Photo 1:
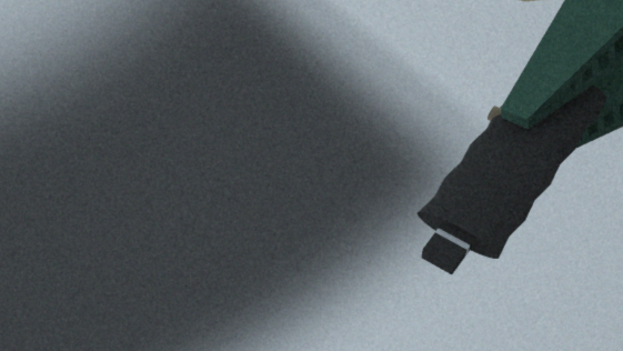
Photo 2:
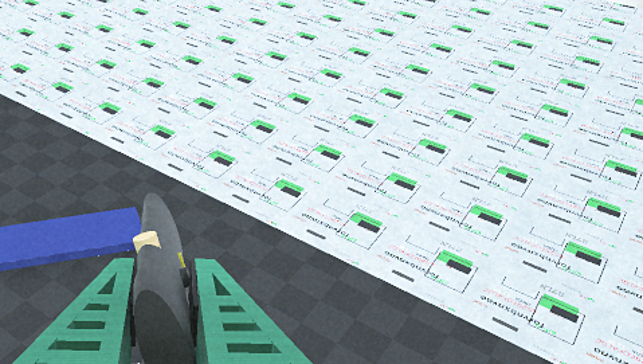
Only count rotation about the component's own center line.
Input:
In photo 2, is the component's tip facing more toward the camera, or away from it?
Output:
Away
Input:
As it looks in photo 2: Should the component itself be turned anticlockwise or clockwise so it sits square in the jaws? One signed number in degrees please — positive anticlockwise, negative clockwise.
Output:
-17.7
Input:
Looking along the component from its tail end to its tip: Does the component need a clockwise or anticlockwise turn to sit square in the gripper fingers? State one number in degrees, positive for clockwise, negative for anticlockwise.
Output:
17.7
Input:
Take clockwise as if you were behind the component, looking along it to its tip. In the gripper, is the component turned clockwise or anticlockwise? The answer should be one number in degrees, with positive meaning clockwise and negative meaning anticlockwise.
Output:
-17.7
